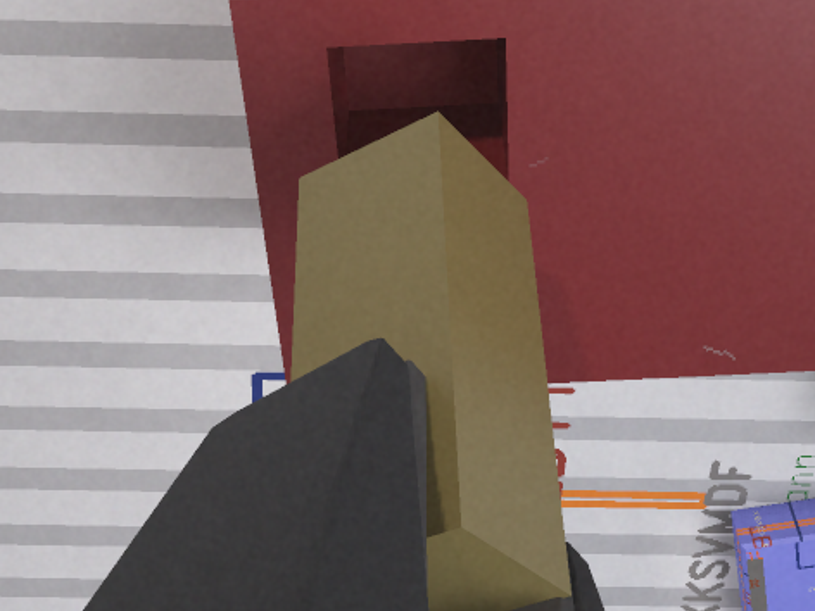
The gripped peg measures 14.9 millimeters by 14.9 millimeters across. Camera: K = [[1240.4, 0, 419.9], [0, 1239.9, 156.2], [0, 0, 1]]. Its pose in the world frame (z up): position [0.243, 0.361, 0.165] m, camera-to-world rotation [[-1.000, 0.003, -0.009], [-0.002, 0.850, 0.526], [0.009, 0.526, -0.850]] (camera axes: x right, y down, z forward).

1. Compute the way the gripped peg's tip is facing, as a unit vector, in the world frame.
[0.02, -0.30, -0.95]
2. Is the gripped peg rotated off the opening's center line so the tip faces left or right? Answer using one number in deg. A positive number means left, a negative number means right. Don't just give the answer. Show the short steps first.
Tip at [414, 189]
30 mm back along its center line: [426, 497]
If it were straight, that would be at [417, 422]
The difference has a component of 8.3 px right
At about 13.73 px/mm, that's 8.3 / 13.73 = 0.6 mm
Its rear end leans asin(0.6 / 30) = 1° that way, so its tip points left
So: 1
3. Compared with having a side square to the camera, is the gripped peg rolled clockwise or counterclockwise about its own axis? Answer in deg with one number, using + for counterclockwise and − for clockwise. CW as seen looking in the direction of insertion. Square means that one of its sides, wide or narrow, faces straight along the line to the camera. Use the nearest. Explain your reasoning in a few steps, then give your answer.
Across its tip, its midline runs from [348, 219] to [484, 157]
Square to the camera, that would run from [332, 192] to [496, 186]
So it's rolled about 33° counterclockwise
So: 33
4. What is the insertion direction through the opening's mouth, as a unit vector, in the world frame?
[0.00, 0.00, -1.00]
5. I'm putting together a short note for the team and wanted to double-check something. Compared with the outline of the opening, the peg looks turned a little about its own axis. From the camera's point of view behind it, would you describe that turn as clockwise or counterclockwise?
Counterclockwise
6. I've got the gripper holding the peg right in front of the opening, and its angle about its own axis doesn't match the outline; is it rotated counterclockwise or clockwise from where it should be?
It's rotated 31° counterclockwise from where it should be.
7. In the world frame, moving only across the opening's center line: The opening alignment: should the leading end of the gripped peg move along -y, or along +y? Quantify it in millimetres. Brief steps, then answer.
Move right ≈ 0.7 mm, along [-1.00, -0.01, 0.00]
Move farther from the camera ≈ -1.0 mm, along [-0.01, 1.00, 0.00]
y: 0.7 × -0.01 + -1.0 × 1.0 = -1.0 mm
So: -y, 1.0 mm
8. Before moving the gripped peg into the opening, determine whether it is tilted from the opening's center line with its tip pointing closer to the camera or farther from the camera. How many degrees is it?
Closer, 17 deg
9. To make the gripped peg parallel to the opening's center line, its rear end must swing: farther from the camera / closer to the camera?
Closer
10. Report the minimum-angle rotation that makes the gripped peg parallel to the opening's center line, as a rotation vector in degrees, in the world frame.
[17, 1, 0]
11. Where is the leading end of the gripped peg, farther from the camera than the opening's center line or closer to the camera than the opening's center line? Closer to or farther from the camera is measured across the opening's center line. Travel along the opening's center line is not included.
Farther
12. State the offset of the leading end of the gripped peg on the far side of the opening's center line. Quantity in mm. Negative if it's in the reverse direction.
1.0
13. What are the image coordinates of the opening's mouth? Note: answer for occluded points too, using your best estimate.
[420, 120]
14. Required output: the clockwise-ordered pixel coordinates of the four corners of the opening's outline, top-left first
[326, 47], [505, 37], [509, 188], [342, 196]
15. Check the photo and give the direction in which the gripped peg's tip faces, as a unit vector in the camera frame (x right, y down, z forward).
[-0.03, -0.76, 0.65]
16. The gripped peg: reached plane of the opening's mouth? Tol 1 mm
No
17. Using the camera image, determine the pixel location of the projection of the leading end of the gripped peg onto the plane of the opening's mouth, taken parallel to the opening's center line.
[414, 129]
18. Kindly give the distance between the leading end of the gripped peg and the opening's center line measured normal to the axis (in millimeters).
1.2 mm
